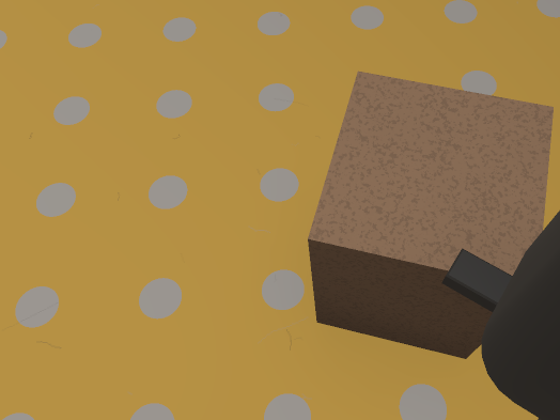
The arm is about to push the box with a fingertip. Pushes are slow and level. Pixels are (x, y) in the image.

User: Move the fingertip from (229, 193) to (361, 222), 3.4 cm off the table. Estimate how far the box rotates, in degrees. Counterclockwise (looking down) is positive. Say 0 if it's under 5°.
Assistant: 0
